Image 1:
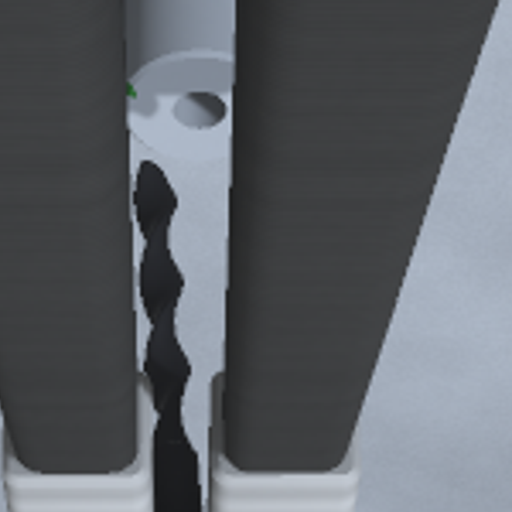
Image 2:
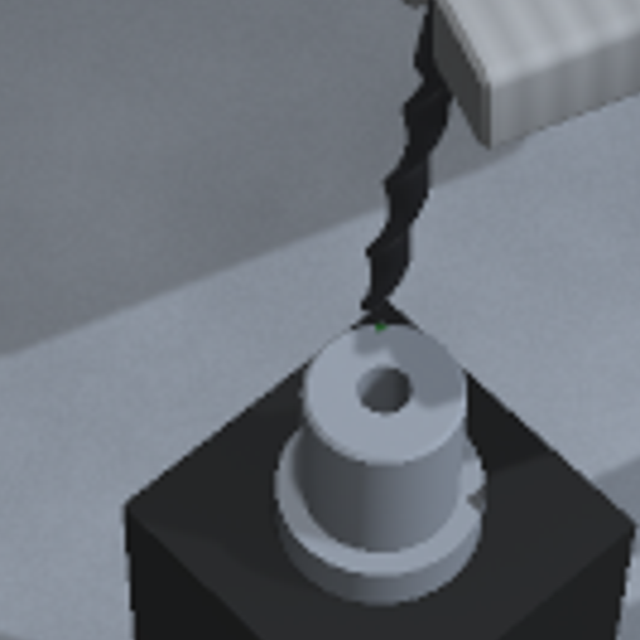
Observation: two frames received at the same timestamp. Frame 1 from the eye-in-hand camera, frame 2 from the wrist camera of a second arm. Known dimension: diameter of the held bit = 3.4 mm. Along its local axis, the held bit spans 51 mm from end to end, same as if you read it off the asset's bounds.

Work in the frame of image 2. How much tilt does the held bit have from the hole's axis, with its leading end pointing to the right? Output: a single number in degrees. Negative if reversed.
-7.2
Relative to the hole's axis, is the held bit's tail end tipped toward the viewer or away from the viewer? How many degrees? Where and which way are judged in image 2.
toward, 0.4°
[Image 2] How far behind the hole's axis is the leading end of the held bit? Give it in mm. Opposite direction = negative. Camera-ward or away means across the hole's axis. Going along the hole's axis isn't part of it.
+3.5
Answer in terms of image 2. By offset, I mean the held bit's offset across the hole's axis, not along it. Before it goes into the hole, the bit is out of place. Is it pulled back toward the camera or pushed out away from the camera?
Pushed out
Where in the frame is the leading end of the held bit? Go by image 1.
(153, 174)
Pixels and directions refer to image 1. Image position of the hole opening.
(199, 110)
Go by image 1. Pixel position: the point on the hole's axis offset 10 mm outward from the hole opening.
(200, 209)
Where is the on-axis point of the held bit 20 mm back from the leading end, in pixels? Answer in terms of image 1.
(167, 368)
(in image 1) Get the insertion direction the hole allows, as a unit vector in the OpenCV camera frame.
[0.01, -0.88, 0.47]
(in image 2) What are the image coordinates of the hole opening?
(384, 389)
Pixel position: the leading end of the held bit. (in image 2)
(376, 297)
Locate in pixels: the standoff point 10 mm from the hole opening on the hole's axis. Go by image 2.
(387, 315)
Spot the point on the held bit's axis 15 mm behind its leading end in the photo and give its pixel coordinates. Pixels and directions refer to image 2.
(407, 179)
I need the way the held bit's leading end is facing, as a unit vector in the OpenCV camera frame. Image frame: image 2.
[-0.12, 0.44, 0.89]
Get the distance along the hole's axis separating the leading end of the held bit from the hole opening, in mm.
7.1 mm
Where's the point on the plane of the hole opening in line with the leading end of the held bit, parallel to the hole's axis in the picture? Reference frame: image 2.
(374, 350)
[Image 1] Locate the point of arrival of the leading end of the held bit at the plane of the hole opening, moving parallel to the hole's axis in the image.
(154, 104)
